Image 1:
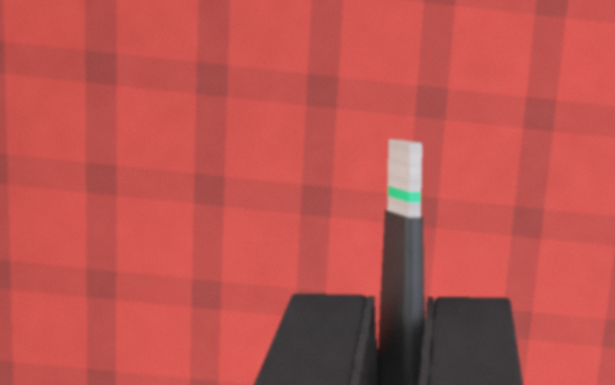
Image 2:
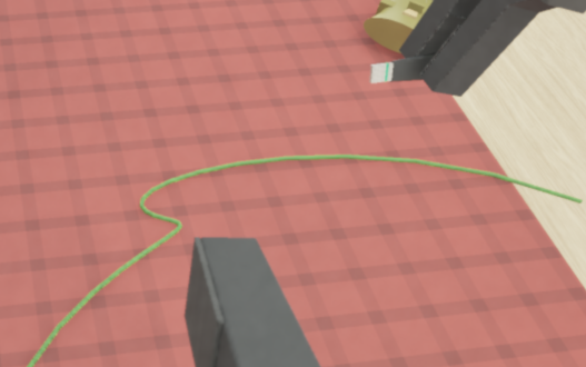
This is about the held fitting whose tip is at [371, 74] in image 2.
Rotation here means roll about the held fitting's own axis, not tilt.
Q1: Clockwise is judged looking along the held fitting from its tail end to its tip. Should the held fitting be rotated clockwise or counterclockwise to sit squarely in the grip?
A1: counterclockwise
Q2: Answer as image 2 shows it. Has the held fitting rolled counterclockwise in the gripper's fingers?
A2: yes
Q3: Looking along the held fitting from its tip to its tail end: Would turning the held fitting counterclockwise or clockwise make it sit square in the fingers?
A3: clockwise
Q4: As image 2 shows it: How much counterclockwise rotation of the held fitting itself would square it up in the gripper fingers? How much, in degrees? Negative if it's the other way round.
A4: -25.9
